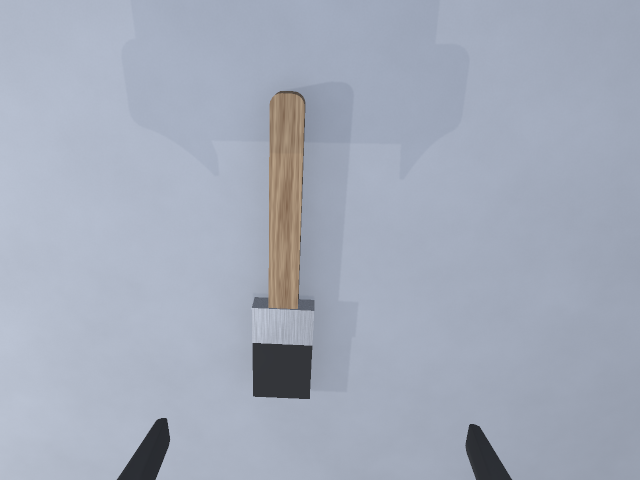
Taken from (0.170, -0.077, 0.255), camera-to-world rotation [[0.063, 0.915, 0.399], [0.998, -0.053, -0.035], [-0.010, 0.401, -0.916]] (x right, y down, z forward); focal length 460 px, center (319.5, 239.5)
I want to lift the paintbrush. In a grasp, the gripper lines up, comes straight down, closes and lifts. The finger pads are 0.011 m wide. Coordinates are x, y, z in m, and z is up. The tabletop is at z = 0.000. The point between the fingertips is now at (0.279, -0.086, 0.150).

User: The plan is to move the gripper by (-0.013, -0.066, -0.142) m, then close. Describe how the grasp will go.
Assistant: A finger hits the paintbrush on the way in.
